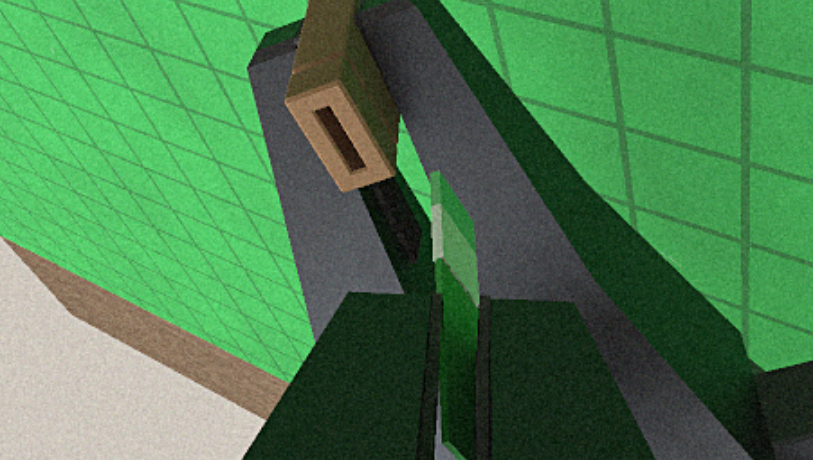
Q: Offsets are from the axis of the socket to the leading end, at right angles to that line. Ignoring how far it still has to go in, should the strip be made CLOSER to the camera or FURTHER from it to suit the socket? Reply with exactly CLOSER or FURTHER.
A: FURTHER
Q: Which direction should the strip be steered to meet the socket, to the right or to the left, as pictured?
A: It should be steered to the left.
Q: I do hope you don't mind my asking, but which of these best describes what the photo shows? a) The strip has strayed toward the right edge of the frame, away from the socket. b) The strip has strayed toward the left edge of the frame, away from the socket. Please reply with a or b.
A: a
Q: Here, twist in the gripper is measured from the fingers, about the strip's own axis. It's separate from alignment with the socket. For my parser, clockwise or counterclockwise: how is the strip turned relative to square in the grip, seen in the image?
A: counterclockwise
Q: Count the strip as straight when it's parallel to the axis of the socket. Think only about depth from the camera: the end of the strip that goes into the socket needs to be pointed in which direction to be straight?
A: Away from the camera
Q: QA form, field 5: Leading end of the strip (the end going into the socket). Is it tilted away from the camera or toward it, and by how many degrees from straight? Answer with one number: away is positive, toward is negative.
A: -7.8°
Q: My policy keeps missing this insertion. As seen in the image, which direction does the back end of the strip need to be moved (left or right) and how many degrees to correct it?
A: Left, 3.6 degrees
